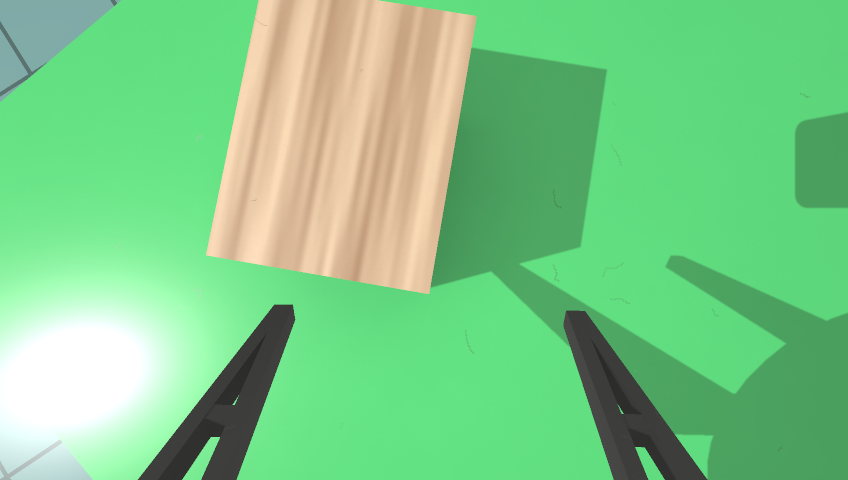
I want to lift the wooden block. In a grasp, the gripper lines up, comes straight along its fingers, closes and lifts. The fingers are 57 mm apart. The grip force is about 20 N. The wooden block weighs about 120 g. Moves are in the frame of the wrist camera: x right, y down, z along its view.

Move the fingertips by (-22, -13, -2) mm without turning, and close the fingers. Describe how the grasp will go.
The fingers miss it, and close on air.
